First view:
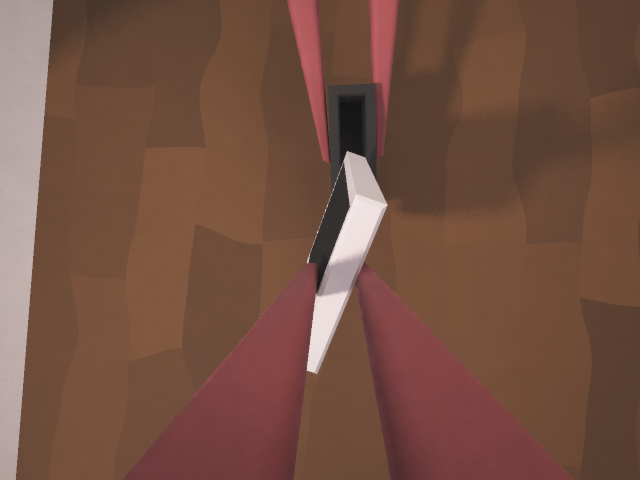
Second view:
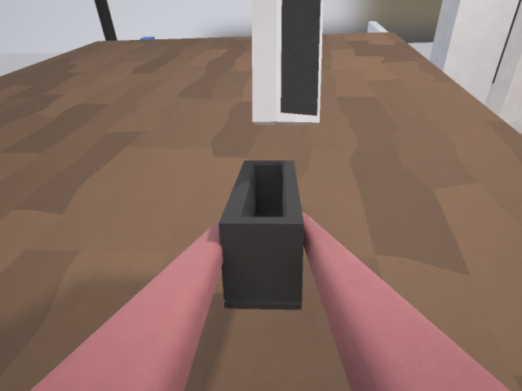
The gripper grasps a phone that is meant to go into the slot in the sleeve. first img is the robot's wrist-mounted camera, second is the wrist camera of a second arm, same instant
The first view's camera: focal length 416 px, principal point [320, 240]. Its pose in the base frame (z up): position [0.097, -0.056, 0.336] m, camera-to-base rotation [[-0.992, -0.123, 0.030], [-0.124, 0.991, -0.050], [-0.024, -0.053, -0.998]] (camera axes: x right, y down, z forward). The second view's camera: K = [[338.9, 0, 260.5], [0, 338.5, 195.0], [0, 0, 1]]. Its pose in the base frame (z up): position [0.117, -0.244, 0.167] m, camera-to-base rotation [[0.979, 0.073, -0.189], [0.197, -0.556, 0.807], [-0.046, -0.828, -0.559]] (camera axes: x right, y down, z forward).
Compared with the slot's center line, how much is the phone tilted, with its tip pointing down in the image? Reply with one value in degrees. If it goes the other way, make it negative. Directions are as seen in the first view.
-8

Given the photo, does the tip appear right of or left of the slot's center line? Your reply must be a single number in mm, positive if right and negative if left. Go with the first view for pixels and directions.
-10.8

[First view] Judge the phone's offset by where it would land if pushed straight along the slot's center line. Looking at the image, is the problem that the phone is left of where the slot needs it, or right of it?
It's left of it.

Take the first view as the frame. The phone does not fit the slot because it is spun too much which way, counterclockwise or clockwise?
clockwise

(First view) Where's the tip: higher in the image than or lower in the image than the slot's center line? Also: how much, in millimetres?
28.9 mm lower

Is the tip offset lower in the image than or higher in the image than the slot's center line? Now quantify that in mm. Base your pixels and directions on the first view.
28.9 mm lower

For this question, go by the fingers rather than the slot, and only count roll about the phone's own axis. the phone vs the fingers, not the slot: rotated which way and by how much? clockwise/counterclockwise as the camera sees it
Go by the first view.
clockwise, 21°

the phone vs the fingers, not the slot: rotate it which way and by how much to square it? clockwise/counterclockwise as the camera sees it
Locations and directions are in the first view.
counterclockwise, 21°

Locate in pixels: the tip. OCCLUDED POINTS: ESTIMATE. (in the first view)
[335, 210]

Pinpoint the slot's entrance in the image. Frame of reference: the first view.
[353, 157]

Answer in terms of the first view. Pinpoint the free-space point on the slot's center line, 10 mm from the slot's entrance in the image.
[354, 157]

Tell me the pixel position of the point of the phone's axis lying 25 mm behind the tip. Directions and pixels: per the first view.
[335, 223]

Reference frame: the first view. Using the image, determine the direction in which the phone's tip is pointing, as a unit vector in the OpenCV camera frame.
[0.03, -0.33, 0.94]

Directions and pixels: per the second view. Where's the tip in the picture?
[291, 125]

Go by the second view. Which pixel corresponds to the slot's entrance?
[266, 183]

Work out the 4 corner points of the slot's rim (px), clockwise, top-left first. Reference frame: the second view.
[254, 163], [282, 163], [283, 216], [239, 215]

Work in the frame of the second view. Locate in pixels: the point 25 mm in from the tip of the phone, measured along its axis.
[292, 72]

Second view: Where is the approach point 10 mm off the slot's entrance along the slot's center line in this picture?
[265, 161]

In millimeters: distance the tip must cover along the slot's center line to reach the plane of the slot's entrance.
21.3 mm

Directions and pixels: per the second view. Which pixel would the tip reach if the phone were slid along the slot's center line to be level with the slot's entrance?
[291, 166]

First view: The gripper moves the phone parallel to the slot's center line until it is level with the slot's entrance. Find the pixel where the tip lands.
[334, 205]

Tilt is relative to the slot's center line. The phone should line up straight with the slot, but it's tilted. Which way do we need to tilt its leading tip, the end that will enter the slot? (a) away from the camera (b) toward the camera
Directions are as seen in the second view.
a

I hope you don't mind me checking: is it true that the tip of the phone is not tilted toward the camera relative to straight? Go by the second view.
No

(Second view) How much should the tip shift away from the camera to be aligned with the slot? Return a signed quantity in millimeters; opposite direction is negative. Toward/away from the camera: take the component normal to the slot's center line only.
-28.5

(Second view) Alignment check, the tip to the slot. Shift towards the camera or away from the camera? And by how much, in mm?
28.5 mm towards
